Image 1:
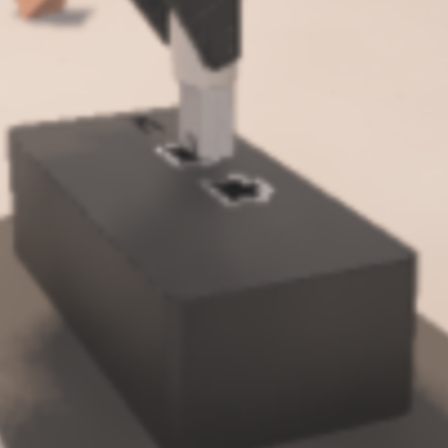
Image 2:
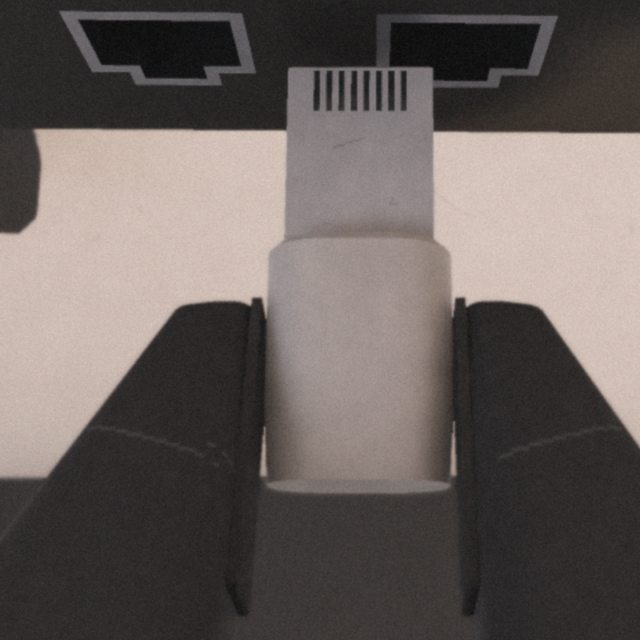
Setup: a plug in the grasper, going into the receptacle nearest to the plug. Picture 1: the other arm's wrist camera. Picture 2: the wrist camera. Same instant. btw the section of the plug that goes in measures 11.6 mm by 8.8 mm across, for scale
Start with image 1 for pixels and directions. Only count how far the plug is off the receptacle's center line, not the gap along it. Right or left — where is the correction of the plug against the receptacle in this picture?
Left
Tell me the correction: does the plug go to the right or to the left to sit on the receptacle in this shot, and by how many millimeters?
To the left, 3.9 millimeters
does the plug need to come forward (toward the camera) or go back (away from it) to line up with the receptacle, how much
back, 7.5 mm
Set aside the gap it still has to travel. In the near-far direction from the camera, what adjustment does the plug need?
Move it farther from the camera.
